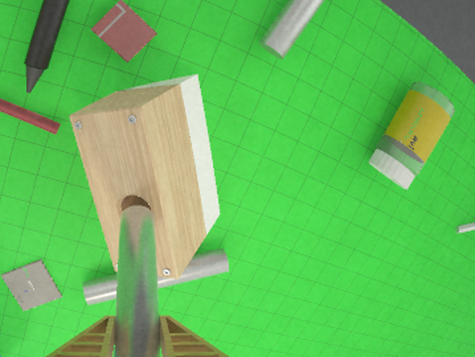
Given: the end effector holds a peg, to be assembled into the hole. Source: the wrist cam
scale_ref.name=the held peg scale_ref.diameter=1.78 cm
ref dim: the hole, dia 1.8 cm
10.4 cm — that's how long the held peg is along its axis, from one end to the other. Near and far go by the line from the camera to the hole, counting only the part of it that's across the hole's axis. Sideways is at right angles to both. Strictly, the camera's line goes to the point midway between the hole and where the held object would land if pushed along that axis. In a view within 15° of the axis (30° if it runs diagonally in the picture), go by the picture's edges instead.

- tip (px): [137, 219]
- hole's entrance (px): [134, 211]
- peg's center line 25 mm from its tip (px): [137, 252]
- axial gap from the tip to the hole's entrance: 6.3 mm
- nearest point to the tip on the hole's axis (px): [128, 217]
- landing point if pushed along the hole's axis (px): [142, 213]
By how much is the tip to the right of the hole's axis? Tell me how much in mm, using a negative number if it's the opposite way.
3.8
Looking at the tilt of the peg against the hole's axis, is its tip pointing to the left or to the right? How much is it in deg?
24.7 degrees left
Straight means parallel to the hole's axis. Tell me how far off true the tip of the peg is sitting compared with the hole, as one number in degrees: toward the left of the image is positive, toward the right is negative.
24.7°
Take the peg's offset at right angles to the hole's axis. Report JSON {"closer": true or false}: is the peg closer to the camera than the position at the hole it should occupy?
{"closer": true}
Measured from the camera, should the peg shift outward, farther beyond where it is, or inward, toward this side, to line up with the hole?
Outward
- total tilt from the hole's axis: 27.4 degrees
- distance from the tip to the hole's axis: 4.9 mm
